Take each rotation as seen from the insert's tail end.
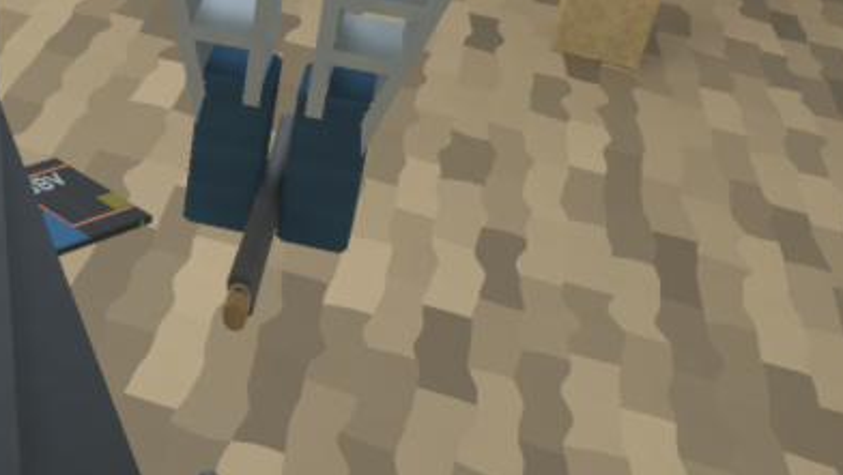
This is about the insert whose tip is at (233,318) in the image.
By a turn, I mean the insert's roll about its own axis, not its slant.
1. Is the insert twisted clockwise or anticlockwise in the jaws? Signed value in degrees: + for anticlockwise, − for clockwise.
-13
